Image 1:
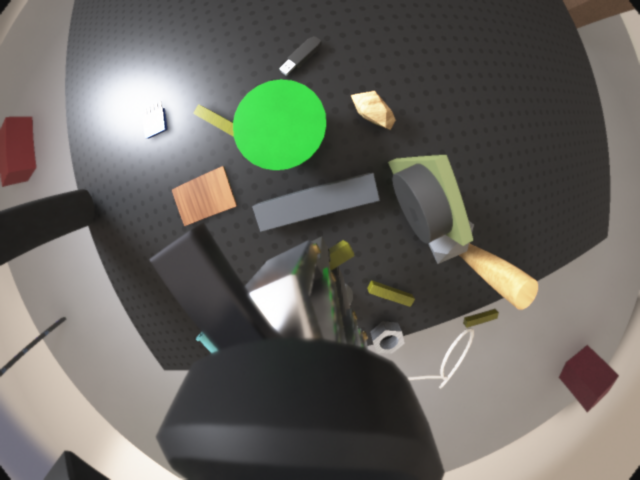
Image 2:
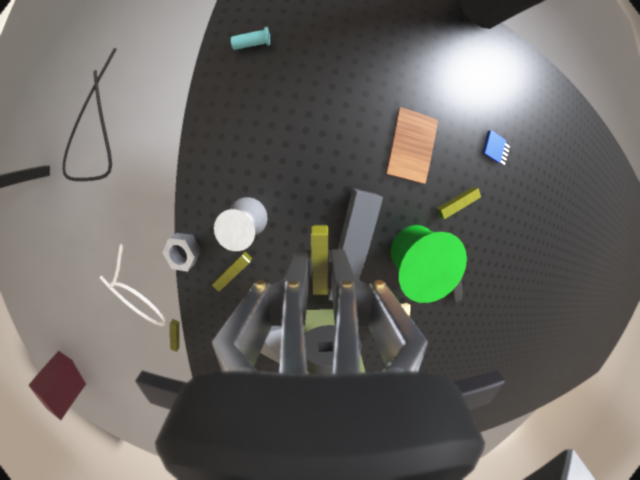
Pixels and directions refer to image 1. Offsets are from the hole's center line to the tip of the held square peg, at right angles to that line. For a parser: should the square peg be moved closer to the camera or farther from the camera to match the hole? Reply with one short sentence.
It should be moved closer to the camera.

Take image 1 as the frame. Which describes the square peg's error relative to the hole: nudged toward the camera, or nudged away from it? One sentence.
It's nudged away from the camera.

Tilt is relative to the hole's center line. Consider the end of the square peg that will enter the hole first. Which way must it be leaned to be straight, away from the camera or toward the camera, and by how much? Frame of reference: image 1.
Toward the camera, 14°

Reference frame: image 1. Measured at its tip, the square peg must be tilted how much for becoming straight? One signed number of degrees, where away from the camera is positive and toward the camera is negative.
-14°

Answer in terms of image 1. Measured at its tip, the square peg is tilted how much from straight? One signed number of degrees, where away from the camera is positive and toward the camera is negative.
+14°

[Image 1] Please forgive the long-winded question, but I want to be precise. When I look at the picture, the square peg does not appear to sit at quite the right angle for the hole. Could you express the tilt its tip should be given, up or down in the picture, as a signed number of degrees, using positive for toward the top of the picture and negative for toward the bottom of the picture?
-6°

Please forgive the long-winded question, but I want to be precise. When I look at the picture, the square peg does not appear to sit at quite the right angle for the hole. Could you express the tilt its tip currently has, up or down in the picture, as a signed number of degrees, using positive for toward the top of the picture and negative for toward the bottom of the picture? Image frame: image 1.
+6°

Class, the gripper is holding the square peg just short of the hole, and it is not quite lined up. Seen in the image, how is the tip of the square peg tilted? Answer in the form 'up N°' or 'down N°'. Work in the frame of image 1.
up 6°
